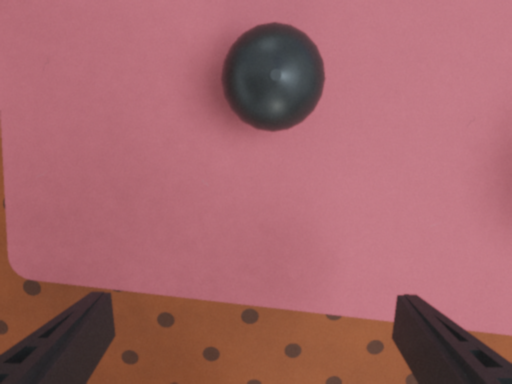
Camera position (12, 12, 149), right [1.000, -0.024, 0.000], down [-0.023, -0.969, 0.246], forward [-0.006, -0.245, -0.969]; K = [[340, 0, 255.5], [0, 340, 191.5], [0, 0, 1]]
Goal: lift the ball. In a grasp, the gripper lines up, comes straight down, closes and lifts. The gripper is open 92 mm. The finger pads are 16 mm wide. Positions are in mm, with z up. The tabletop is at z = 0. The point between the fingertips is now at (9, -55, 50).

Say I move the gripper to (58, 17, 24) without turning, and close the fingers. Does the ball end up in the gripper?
No.

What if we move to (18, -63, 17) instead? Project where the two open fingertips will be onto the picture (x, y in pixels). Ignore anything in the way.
(166, 284) and (381, 286)

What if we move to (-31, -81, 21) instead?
(54, 330) and (268, 331)

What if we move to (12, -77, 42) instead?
(138, 354) and (387, 356)

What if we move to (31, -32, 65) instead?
(161, 270) and (502, 273)

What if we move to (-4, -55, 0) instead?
(128, 251) and (323, 253)

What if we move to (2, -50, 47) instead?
(94, 296) and (369, 298)

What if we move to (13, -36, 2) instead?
(159, 213) and (362, 214)
